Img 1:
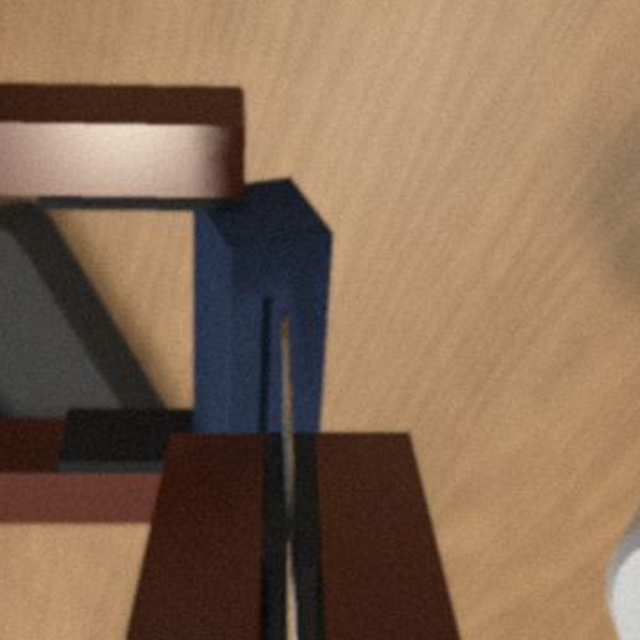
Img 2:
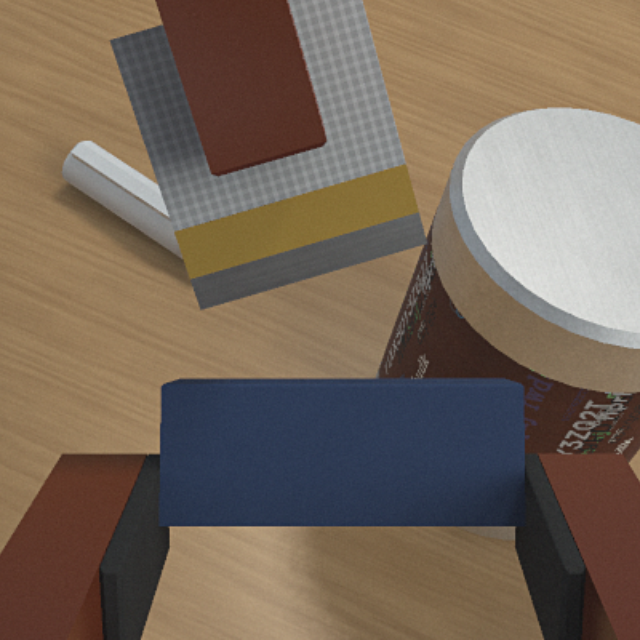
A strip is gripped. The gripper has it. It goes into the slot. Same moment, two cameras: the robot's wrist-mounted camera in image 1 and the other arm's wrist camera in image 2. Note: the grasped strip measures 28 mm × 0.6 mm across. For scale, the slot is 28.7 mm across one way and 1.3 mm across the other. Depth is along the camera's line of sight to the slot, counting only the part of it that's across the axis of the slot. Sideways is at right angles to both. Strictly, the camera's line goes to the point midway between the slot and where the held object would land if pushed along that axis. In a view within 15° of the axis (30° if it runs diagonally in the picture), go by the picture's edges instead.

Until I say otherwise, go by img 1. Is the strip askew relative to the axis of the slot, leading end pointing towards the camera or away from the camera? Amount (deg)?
away, 23°
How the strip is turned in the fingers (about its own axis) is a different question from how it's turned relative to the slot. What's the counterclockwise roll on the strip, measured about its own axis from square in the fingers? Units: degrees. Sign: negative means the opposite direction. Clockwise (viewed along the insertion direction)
+2
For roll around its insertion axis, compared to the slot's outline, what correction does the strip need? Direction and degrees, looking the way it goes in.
Clockwise 2°
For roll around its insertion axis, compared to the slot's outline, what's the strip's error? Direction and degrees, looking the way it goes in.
Counterclockwise 2°
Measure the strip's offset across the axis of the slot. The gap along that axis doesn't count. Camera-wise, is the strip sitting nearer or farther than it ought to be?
nearer
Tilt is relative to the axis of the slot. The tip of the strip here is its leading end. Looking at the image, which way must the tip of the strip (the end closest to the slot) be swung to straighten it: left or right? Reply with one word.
left
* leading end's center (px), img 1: (289, 420)
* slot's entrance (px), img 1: (265, 388)
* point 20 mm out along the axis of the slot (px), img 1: (321, 489)
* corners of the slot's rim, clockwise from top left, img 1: (263, 297), (273, 296), (267, 470), (258, 472)
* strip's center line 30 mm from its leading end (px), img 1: (291, 549)
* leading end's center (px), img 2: (313, 276)
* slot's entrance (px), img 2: (353, 381)
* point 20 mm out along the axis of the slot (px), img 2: (353, 214)
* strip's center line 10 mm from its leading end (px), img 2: (290, 197)
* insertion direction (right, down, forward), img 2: [0.00, 1.00, -0.07]
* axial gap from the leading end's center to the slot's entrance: 12.5 mm
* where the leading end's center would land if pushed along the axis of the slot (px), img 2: (313, 382)
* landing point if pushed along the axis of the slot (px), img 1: (256, 360)
